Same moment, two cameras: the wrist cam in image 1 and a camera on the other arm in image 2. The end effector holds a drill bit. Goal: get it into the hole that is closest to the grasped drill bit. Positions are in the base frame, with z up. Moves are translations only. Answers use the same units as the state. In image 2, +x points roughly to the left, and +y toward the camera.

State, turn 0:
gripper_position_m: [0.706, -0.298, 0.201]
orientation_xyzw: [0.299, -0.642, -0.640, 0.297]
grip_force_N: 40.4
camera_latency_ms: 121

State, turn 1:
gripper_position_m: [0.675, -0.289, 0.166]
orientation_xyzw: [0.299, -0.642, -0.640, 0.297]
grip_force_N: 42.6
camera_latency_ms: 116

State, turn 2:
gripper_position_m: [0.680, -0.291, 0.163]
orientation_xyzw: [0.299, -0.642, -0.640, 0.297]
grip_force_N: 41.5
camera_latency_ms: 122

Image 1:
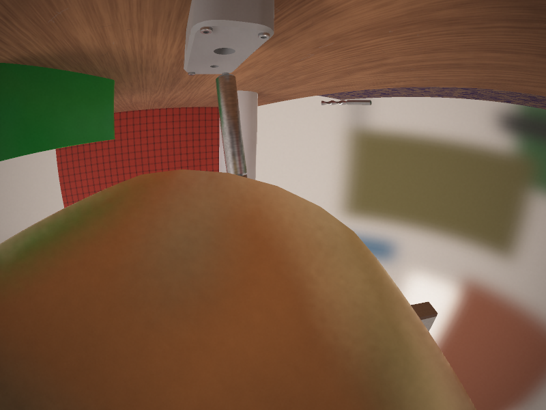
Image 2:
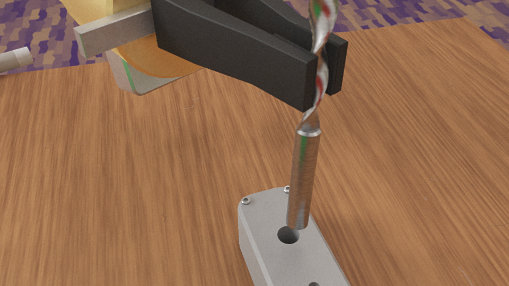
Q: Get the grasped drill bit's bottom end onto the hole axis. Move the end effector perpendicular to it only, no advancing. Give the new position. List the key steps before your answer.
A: Now at [0.680, -0.291, 0.163]
Move by [0.003, -0.003, 0.000]
x: 0.680 + 0.003 = 0.683
y: -0.291 - 0.003 = -0.294
z: 0.163 + 0.000 = 0.163
=> [0.683, -0.294, 0.163]
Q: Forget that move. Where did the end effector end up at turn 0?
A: [0.706, -0.298, 0.201]
